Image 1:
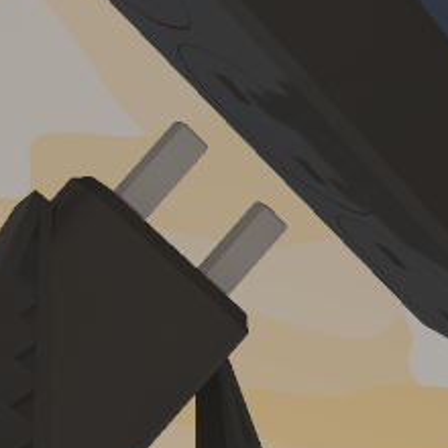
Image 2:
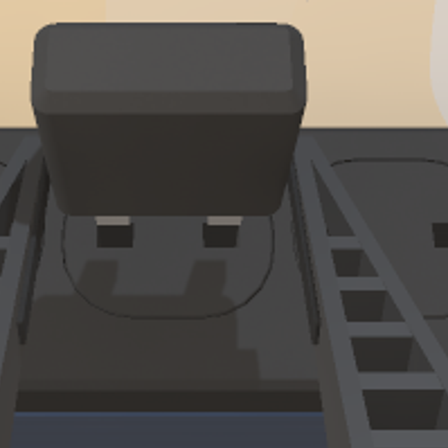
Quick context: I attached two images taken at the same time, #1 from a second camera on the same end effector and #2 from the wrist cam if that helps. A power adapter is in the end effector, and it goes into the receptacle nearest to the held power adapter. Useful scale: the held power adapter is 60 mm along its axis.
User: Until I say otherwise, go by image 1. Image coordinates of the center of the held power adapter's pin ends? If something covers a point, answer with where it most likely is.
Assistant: (234, 174)
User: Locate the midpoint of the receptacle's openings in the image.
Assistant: (272, 131)
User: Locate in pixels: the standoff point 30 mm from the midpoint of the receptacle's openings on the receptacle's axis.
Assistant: (159, 259)
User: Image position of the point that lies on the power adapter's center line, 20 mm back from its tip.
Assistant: (158, 260)
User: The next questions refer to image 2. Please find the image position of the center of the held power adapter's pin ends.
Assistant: (168, 216)
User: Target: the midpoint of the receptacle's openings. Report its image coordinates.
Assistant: (168, 235)
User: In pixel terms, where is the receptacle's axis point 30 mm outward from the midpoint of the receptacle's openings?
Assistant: (168, 174)
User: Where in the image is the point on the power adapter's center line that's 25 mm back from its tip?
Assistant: (168, 162)
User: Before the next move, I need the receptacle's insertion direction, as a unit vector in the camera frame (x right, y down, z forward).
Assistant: [0.00, 0.48, 0.88]
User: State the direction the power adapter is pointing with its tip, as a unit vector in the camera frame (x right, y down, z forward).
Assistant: [0.00, 0.48, 0.88]
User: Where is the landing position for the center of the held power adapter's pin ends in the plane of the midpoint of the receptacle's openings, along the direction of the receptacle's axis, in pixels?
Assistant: (168, 235)
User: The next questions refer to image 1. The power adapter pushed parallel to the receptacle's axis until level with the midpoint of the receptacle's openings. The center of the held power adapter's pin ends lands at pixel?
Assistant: (272, 130)
